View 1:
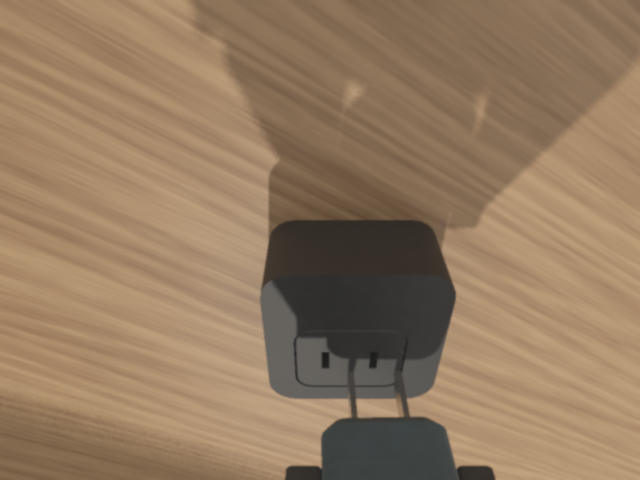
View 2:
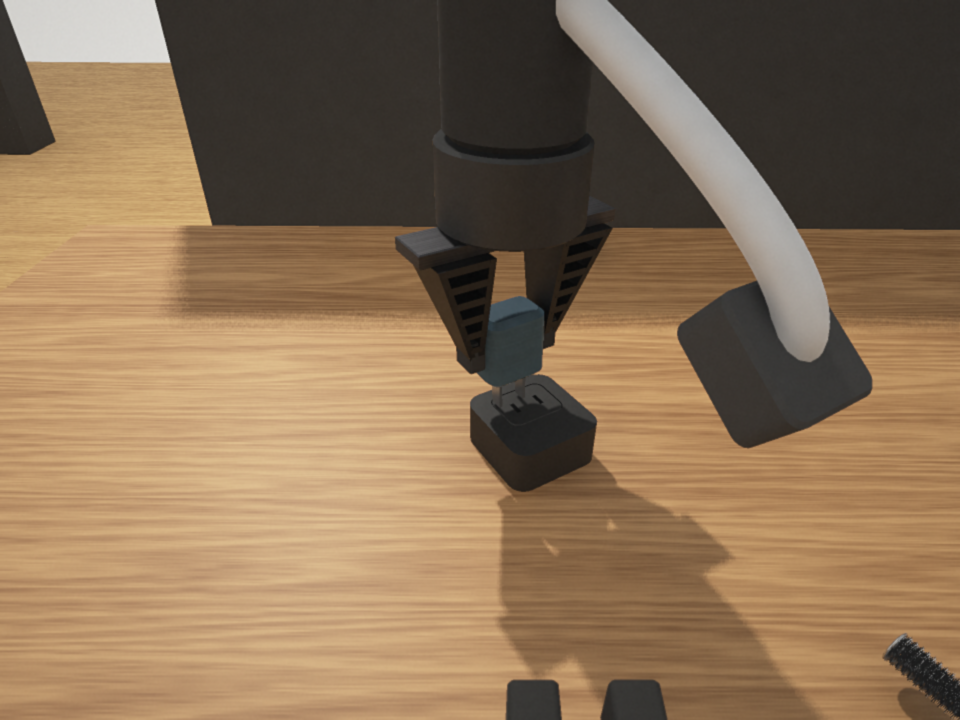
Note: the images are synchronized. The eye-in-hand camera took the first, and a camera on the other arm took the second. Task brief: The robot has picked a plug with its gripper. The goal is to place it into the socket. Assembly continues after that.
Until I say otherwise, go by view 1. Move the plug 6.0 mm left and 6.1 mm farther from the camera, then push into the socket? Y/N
No. That move goes the wrong way. Move the plug 6.0 mm left and 6.1 mm closer to the camera. Then slide it straight in.
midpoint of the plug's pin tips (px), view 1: [373, 377]
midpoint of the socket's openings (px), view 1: [349, 360]
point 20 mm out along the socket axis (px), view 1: [354, 431]
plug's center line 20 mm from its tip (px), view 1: [383, 451]
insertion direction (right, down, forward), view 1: [0.00, -0.60, 0.80]
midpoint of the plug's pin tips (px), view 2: [508, 399]
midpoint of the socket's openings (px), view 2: [526, 403]
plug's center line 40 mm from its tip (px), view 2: [508, 327]
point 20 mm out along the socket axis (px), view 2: [528, 369]
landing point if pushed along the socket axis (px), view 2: [508, 402]
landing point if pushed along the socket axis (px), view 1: [373, 372]
